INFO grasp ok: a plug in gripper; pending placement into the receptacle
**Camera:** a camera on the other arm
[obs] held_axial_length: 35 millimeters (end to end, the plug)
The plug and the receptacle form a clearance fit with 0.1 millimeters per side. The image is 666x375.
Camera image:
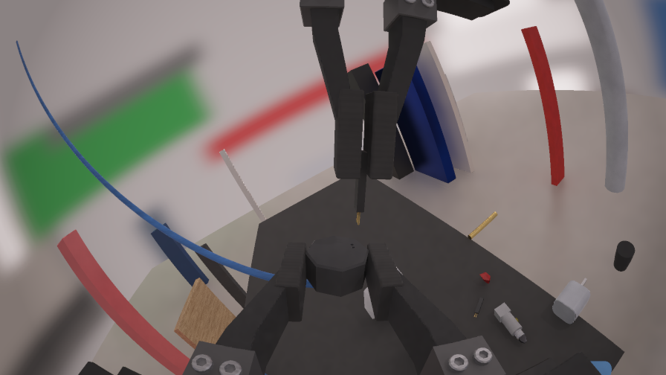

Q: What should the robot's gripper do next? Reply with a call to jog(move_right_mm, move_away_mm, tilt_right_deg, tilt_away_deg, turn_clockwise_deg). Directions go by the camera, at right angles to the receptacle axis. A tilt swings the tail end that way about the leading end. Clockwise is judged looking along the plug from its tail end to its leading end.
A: jog(-1.7, -1.4, 0, 0, 0)
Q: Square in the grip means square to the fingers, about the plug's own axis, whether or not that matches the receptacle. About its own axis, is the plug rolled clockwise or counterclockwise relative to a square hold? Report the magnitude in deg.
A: Unclear from this view: somewhere between 50 deg clockwise and 12 deg counterclockwise. I'd look again from closer, or from another side.
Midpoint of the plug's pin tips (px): (357, 223)
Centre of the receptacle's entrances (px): (352, 245)
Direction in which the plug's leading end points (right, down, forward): [-0.03, 0.95, 0.31]
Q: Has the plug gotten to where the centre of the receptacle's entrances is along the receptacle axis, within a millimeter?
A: No
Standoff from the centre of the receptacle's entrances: 12.1 mm
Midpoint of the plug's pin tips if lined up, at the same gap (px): (354, 224)
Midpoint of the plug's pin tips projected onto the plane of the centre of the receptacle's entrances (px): (356, 244)
